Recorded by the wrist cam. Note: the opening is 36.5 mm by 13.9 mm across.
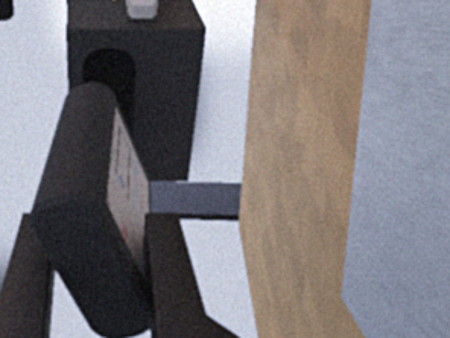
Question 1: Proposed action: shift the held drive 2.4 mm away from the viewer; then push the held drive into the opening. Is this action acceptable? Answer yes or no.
No. That move goes the wrong way. Tilt the held drive's rear end 4° to the right and 3° away from the viewer, pivoting on its leading end. Turn it 22° clockwise, as seen from its rear end. Shift the held drive 2.4 mm toward the viewer. Then push it straight in.

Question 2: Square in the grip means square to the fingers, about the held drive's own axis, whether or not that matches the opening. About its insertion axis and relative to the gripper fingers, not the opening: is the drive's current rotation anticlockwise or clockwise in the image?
anticlockwise

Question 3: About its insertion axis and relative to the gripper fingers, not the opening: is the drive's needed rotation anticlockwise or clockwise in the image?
clockwise

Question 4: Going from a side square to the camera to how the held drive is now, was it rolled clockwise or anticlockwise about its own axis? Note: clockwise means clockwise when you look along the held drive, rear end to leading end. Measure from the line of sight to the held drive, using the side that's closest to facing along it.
anticlockwise
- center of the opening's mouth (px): [108, 112]
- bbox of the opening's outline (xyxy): [81, 48, 135, 168]
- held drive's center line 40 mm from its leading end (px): [97, 247]
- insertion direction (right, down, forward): [0.00, -0.58, 0.81]
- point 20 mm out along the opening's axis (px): [109, 152]

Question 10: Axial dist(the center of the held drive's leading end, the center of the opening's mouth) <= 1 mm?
no
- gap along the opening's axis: 12.6 mm
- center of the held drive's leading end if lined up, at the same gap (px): [109, 136]
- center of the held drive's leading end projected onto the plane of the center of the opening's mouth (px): [108, 120]
